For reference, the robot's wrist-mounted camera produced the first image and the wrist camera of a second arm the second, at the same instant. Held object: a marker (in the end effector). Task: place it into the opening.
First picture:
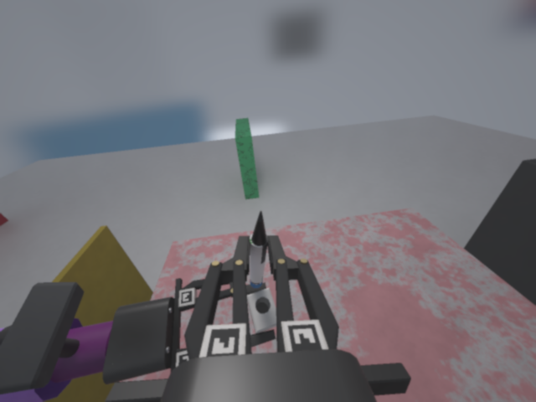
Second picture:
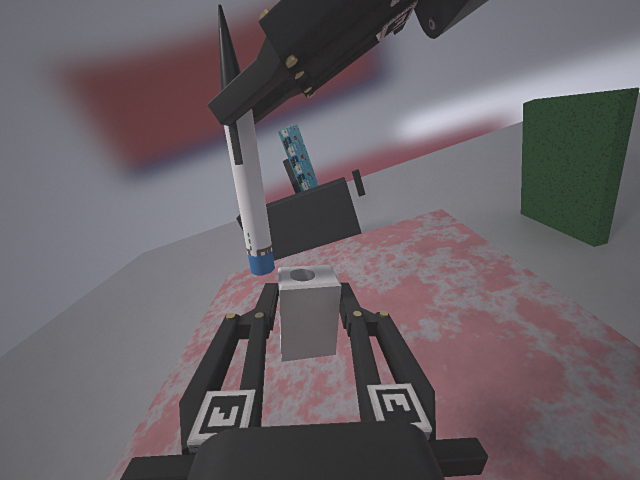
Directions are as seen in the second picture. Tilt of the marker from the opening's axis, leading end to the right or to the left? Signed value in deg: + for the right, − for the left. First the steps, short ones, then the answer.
Leading end at [263, 270]
50 mm back along its center line: [250, 190]
If it were straight, that would be at [259, 190]
The difference has a component of 9.4 px to the left
At about 1.86 px/mm, that's 9.4 / 1.86 = 5.1 mm
Its tail end leans asin(5.1 / 50) = 6° that way, so its leading end points to the right
Answer: 6

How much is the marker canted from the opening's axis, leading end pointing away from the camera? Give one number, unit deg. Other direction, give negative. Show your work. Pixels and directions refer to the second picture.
If it were straight, the marker would be seen about 62° from end-on
It's seen about 65° from end-on
Its tail end leans 65 - 62 = 3° further from the camera, so its leading end points nearer to the camera
Answer: -3

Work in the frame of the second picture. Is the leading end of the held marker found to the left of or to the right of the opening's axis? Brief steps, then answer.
Leading end at [263, 270], opening at [302, 274]
Gap along the axis ≈ 4.4 mm
Pushed straight in, it lands at [263, 276]
Its miss has a component of 39.0 px to the left
Scale that way ≈ 1.57 px/mm
Offset = 39.0 / 1.57 = 24.8 mm
Answer: left

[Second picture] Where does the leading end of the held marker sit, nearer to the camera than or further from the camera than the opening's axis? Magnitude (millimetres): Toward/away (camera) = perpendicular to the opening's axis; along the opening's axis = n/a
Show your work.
Leading end at [263, 270], opening at [302, 274]
Gap along the axis ≈ 4.4 mm
Pushed straight in, it lands at [263, 276]
Its miss has a component of 1.0 px nearer to the camera
Scale that way ≈ 0.78 px/mm
Offset = 1.0 / 0.78 = 1.3 mm
Answer: nearer, 1.3 mm
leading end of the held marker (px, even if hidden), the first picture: [256, 281]
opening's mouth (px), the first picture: [262, 305]
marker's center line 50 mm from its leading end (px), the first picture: [257, 263]
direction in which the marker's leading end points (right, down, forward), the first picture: [-0.07, 0.66, 0.75]
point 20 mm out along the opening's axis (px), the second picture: [302, 246]
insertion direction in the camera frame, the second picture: [-0.04, 0.93, 0.36]
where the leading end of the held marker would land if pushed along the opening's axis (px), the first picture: [256, 282]
